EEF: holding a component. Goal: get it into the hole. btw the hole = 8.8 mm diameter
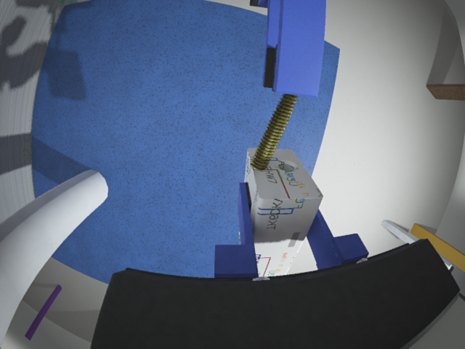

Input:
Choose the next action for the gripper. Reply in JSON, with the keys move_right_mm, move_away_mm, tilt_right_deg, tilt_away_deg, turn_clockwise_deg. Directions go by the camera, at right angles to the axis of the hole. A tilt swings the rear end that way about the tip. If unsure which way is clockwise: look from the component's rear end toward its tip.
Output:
{"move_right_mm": 13.7, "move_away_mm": 8.7, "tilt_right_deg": -16, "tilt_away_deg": -6, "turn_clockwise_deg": 0}
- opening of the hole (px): (286, 165)
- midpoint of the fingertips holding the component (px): (287, 91)
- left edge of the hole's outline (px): (278, 164)
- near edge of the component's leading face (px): (256, 170)
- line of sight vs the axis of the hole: 63°
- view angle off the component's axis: 66°
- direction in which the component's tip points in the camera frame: [-0.35, 0.83, 0.44]
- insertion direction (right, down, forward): [-0.06, 0.87, 0.49]
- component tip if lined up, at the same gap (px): (287, 163)
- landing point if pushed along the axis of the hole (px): (257, 169)
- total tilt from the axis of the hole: 17°
